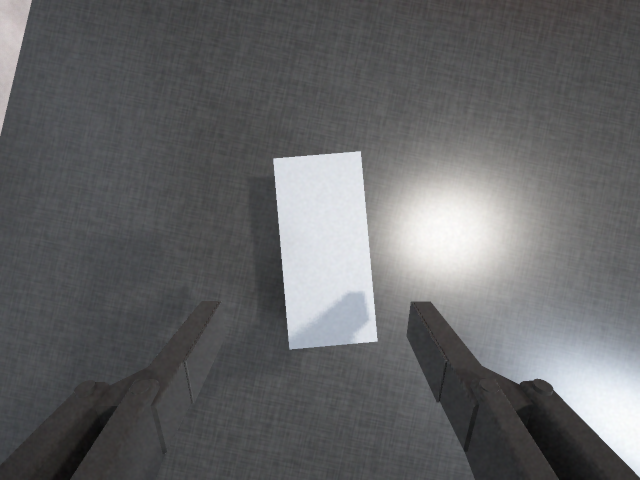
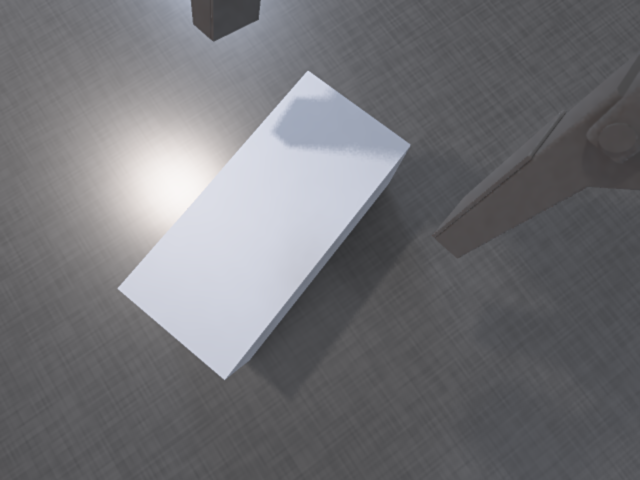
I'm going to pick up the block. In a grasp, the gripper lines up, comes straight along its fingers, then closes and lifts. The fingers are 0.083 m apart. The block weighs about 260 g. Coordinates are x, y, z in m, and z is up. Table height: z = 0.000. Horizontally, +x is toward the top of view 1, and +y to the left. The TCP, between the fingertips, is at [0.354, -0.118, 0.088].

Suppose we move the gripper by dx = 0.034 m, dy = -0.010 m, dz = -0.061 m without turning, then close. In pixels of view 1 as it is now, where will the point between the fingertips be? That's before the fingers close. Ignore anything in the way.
[331, 242]

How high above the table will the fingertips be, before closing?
0.027 m

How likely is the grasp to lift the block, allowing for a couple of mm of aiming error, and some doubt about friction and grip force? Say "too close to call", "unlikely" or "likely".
likely

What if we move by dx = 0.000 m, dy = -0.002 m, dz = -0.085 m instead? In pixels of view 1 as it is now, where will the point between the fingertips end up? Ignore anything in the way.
[318, 288]

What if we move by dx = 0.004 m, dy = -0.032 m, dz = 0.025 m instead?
[405, 326]

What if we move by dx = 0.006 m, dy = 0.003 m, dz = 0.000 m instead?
[308, 306]

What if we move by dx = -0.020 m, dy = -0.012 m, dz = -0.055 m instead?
[334, 326]
